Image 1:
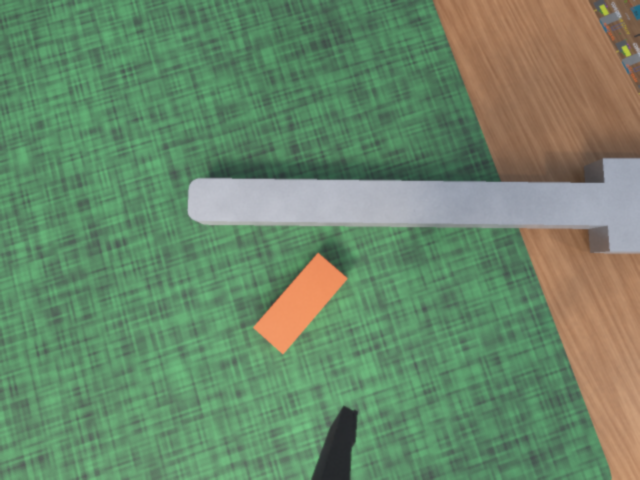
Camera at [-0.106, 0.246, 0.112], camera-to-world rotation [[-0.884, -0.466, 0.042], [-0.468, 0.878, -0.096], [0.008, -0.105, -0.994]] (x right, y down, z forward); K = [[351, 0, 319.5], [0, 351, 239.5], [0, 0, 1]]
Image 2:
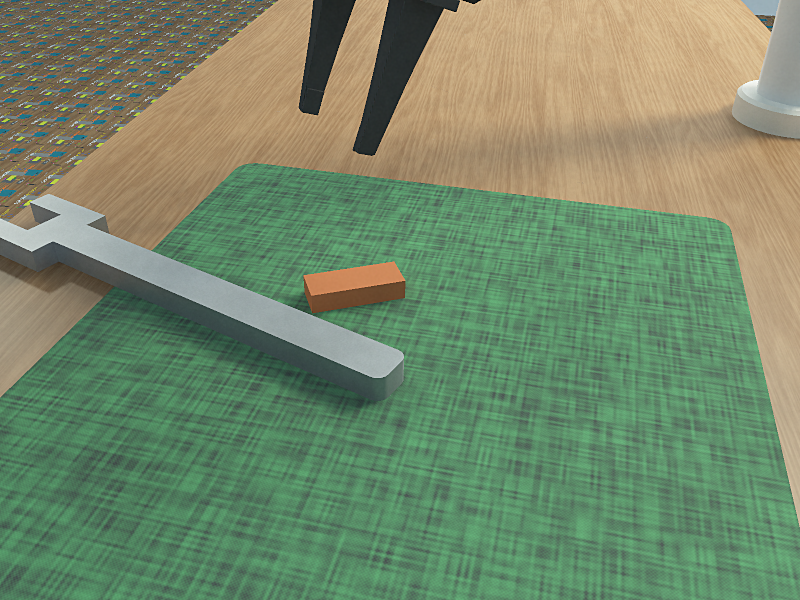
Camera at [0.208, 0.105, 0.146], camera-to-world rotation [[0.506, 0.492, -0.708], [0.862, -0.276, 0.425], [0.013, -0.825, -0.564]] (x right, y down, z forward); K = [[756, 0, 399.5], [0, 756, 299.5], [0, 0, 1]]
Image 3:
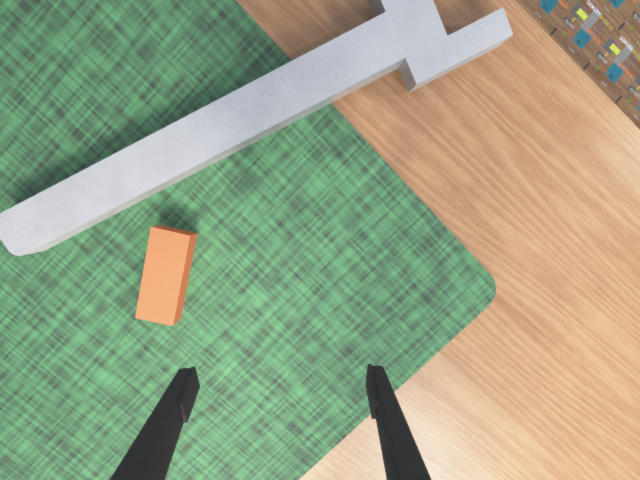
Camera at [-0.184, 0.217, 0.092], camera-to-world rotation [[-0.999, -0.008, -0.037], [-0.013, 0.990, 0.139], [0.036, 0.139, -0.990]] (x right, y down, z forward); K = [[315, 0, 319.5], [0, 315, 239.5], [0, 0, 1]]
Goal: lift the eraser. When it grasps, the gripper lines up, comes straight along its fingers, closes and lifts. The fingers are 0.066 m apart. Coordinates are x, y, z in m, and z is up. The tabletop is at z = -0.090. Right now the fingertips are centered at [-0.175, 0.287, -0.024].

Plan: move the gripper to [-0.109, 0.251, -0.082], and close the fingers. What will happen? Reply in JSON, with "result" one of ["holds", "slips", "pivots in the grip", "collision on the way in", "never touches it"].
{"result": "holds"}

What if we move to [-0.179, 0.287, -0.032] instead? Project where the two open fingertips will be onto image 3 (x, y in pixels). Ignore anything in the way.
[215, 364] and [372, 362]

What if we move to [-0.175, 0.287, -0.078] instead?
[231, 321] and [348, 320]

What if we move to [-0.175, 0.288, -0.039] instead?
[210, 357] and [360, 355]

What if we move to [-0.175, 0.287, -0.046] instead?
[214, 347] and [357, 346]
